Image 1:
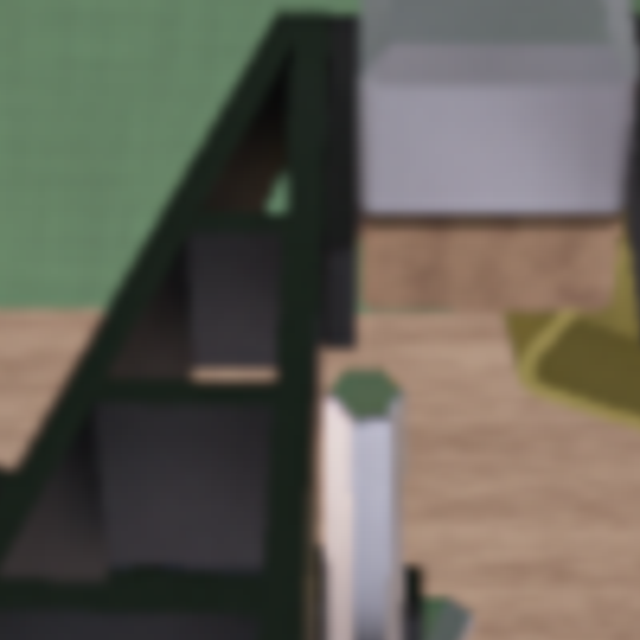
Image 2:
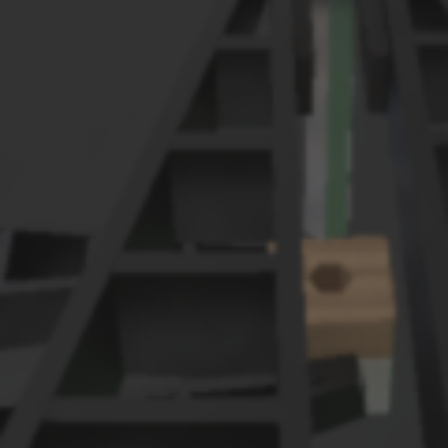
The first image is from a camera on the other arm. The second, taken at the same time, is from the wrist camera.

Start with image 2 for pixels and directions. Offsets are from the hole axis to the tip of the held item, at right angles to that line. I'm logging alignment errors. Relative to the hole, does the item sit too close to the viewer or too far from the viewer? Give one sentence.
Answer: It sits too close to the viewer.
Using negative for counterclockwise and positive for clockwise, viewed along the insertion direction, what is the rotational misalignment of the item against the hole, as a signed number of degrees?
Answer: -22.1°
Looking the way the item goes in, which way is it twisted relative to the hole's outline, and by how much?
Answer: Counterclockwise, 22.1°
